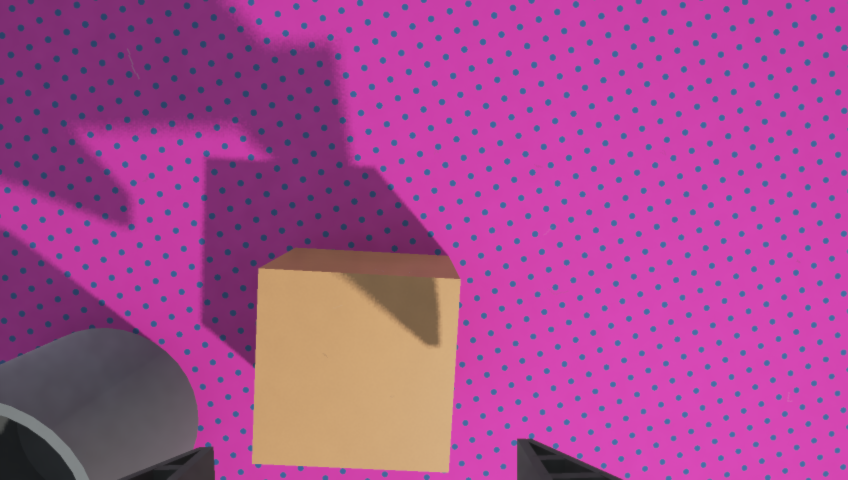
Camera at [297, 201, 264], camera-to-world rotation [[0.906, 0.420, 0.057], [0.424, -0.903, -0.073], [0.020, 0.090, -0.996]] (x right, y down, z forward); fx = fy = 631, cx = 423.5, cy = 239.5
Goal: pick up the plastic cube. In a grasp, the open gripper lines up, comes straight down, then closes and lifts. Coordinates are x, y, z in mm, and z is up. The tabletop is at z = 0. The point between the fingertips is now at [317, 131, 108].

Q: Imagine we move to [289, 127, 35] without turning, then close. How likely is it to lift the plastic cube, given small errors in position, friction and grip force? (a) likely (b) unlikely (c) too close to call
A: b

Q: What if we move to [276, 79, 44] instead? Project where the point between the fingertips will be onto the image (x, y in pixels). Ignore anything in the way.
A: [214, 468]

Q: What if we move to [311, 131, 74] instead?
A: [357, 408]

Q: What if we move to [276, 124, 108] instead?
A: [204, 424]
